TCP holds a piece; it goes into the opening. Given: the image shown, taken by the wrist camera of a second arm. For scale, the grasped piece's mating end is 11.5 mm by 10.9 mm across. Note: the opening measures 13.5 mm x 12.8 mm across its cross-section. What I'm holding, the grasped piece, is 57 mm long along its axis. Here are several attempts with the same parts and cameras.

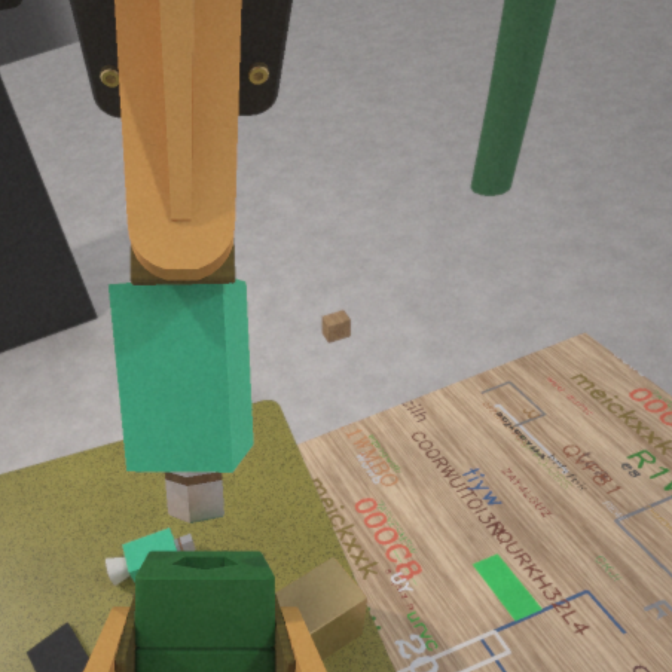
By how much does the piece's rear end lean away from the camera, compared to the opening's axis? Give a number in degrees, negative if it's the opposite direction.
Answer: -13
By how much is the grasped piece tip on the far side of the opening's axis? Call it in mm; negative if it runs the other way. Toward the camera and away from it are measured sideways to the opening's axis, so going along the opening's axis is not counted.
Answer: -2
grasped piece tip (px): x=198, y=513

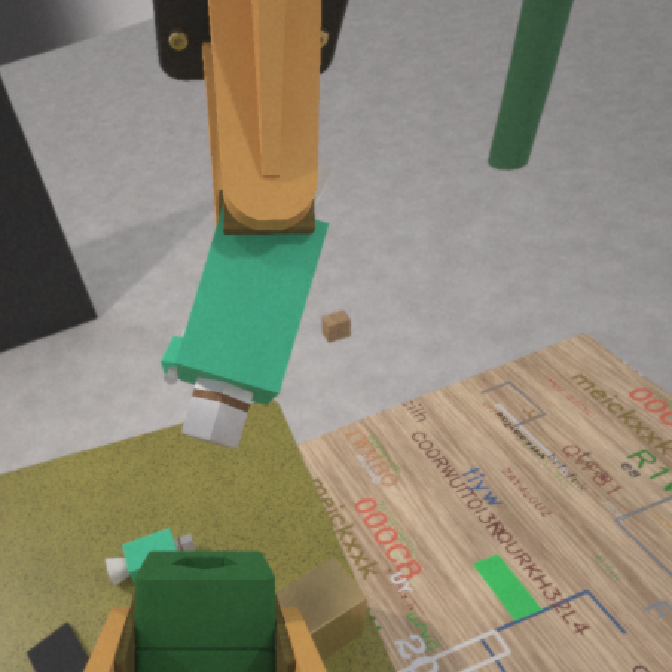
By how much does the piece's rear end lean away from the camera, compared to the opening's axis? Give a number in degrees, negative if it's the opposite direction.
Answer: 1
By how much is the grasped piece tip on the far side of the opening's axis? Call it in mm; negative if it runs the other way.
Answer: -2
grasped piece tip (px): x=208, y=441

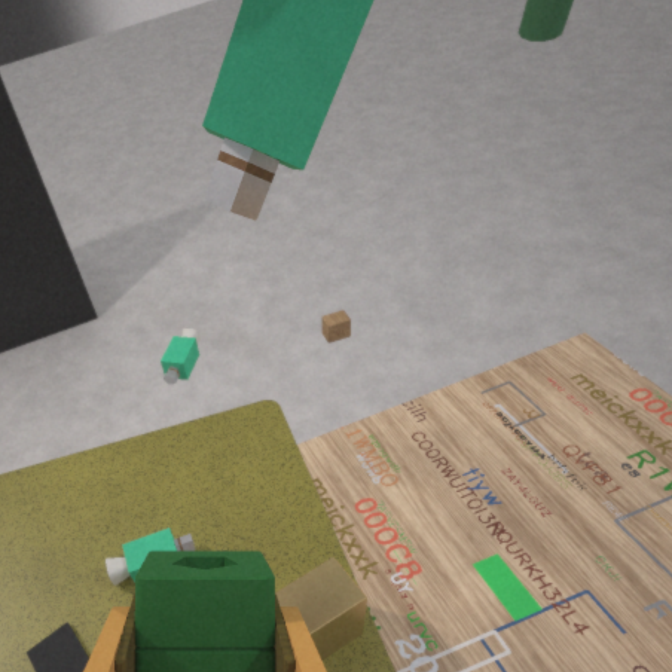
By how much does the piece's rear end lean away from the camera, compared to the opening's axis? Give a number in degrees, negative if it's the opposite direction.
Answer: -28
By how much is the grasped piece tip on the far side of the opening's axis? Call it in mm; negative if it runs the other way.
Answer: 1
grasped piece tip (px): x=230, y=209

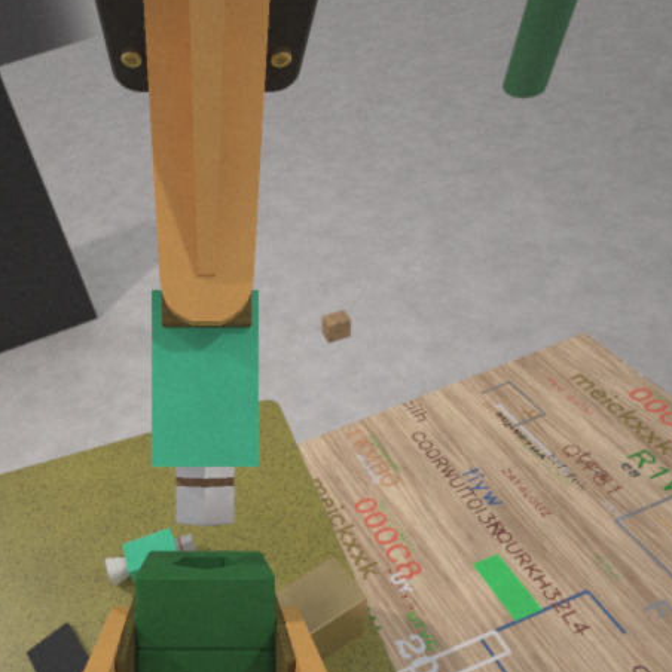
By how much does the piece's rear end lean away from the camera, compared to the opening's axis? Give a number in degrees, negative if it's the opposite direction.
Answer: 0
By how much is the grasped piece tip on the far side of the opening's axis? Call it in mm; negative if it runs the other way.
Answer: 0
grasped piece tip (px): x=205, y=522

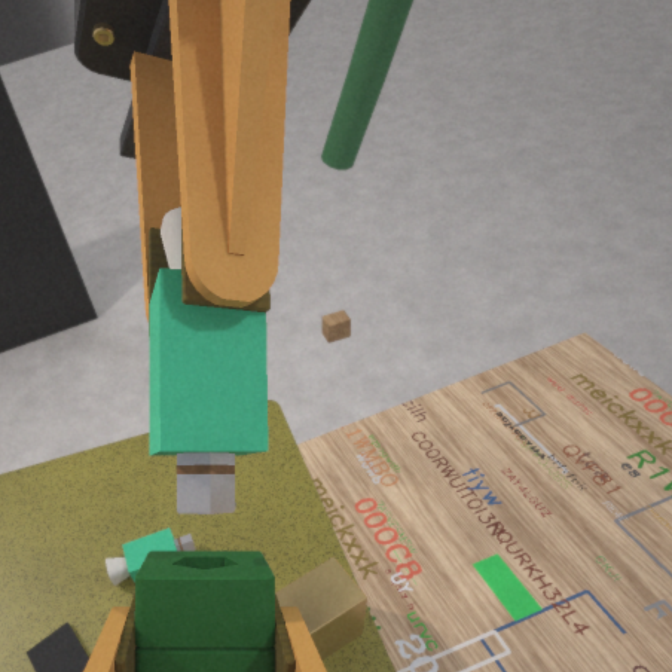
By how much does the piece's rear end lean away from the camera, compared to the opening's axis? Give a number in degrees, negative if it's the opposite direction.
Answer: 3
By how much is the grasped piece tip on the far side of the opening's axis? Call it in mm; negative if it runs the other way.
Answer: -4
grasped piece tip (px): x=204, y=512

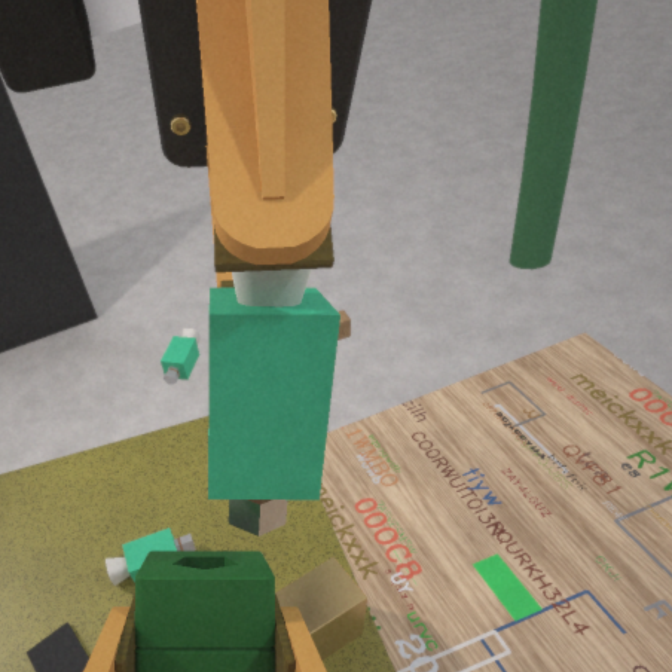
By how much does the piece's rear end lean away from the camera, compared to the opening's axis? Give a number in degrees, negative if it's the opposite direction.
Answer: -27
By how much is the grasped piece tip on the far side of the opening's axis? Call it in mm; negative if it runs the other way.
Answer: 1
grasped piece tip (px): x=256, y=519

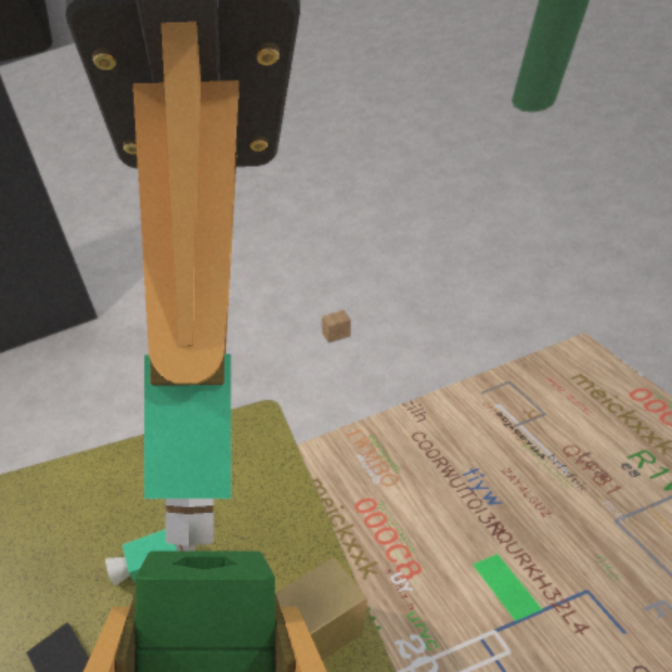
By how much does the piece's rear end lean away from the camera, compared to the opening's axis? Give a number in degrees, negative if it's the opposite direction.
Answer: 0
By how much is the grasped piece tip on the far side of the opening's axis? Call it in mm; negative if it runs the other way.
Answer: 23
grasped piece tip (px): x=189, y=542

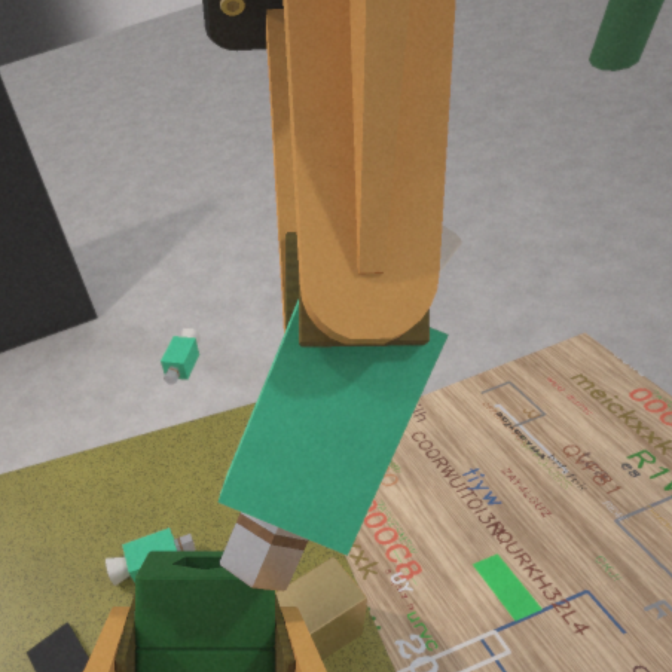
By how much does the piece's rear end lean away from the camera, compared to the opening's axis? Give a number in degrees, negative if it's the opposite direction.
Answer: -9
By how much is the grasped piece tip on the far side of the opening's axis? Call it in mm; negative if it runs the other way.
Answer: -21
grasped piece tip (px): x=252, y=574
